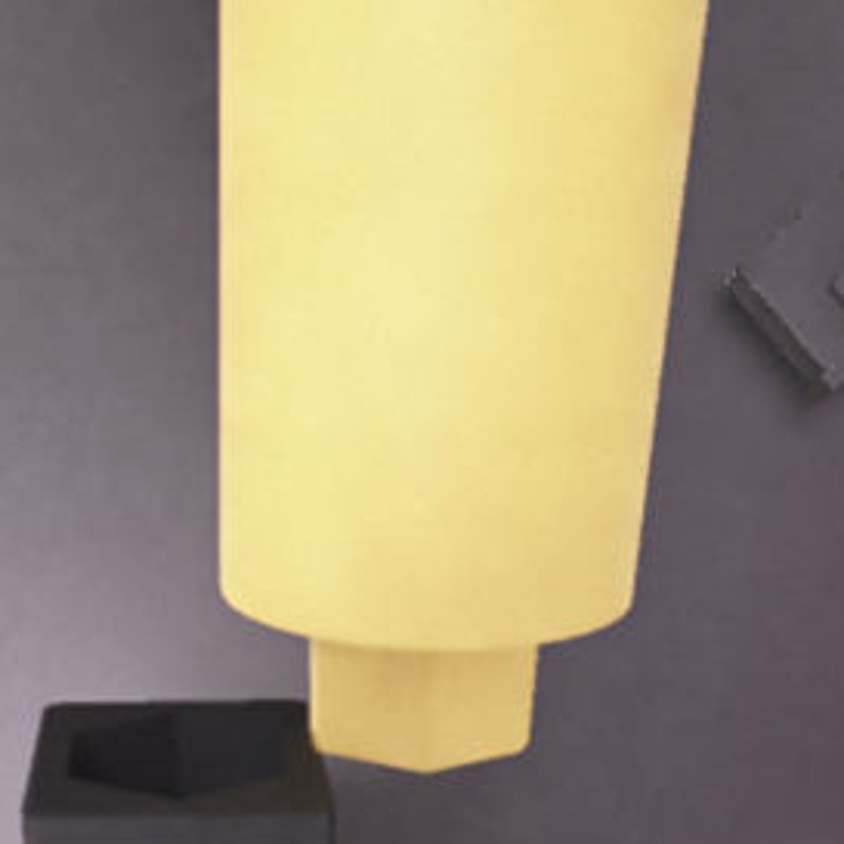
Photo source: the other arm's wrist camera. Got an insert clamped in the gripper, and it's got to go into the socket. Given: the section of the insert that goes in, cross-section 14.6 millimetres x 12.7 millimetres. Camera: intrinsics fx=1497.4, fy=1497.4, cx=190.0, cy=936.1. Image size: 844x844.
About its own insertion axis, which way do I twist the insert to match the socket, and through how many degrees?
Counterclockwise, through 3 degrees.
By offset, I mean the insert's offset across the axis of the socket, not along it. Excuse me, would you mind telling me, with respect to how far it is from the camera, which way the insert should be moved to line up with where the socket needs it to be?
Nearer the camera
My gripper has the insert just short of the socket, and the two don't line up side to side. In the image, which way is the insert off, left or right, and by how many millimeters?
Right, 14.4 mm
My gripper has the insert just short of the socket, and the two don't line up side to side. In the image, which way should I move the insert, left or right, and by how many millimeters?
Left, 14.4 mm
